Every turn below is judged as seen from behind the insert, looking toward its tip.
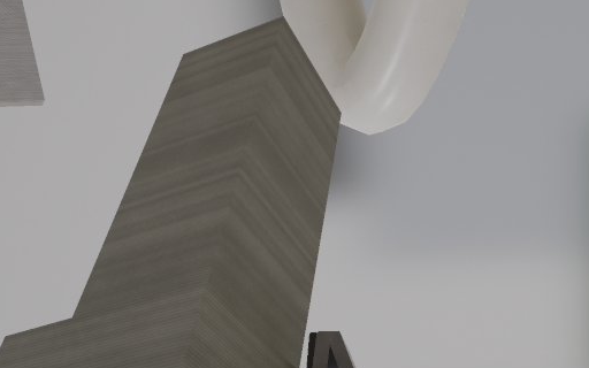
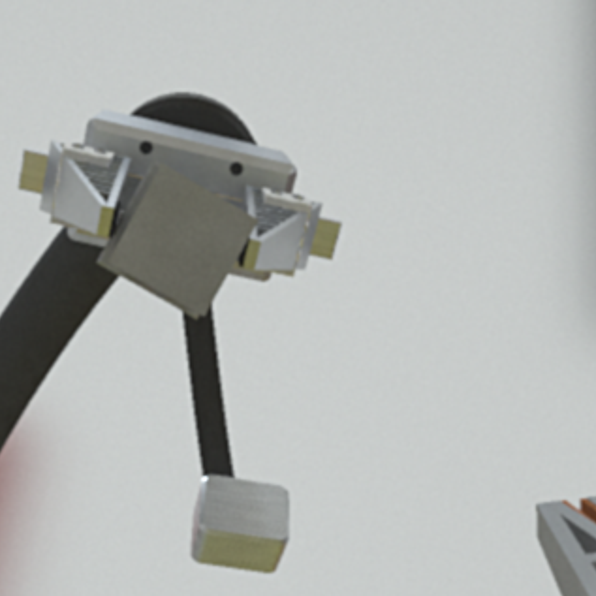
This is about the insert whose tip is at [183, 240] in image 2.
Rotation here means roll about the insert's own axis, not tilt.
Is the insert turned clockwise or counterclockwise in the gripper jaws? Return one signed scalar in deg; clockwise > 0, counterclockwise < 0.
-17

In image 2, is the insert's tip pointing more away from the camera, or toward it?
toward
